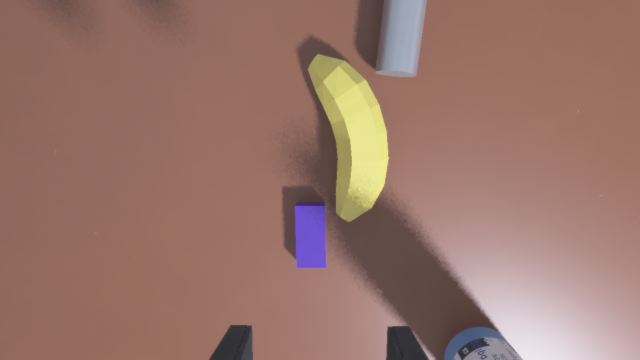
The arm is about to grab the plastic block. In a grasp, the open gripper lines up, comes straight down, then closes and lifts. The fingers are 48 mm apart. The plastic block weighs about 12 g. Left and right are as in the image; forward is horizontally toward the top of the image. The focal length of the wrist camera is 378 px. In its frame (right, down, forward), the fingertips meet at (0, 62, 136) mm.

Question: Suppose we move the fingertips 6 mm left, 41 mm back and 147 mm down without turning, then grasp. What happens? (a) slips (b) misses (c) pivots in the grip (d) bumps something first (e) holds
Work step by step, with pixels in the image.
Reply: Open fingertips: (281, 284) and (344, 285)
Their height above the table: 8 mm
Way in: clear.
Between the pads: nothing. They close 5 mm to the side of it.
Answer: b

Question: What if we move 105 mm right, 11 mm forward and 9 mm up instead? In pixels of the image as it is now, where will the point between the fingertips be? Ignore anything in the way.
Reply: (636, 339)

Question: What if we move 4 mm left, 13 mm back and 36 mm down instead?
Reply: (311, 331)

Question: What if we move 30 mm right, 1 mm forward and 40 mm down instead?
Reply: (384, 298)

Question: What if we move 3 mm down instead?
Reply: (319, 347)
